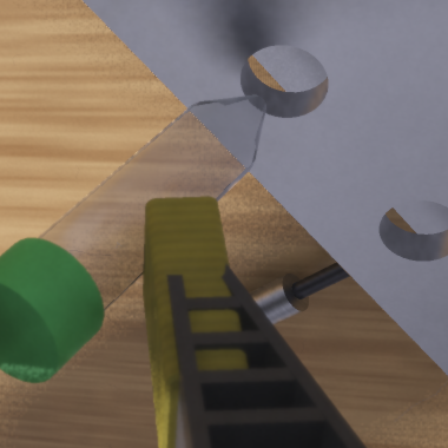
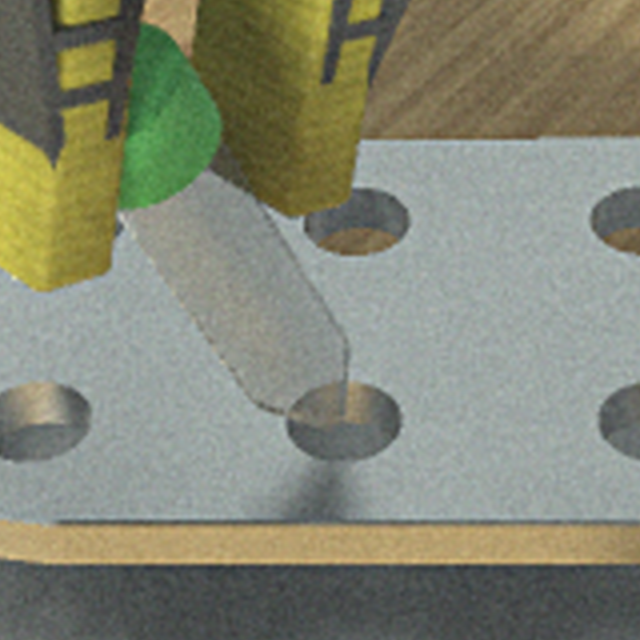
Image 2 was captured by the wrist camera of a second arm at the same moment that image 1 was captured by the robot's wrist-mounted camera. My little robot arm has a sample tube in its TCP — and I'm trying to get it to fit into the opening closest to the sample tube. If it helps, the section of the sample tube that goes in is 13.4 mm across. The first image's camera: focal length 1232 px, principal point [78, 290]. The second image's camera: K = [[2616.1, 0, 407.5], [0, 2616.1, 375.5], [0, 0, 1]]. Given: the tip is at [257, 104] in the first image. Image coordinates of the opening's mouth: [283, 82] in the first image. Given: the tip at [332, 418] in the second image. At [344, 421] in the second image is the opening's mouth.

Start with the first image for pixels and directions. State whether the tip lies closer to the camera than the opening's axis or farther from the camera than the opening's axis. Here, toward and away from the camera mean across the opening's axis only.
farther
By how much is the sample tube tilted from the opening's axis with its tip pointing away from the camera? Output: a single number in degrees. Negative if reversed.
1
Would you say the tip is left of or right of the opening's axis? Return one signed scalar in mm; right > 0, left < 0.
-3.2
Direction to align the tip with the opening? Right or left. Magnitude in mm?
3.2 mm right
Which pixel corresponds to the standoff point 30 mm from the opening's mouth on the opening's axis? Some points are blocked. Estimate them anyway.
[253, 205]
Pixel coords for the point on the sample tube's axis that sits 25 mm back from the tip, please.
[171, 182]
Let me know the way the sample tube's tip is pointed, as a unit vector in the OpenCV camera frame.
[0.59, -0.55, 0.60]
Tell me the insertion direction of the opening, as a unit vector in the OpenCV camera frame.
[0.25, -0.70, 0.67]
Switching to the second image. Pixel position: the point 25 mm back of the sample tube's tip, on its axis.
[253, 301]
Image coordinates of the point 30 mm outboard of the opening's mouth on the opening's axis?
[332, 230]
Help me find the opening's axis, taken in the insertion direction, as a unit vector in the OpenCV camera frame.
[0.03, 0.73, 0.69]
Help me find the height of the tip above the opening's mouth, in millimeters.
4.2
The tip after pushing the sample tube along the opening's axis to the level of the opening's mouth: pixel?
[333, 443]
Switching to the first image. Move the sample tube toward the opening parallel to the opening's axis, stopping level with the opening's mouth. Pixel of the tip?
[261, 88]
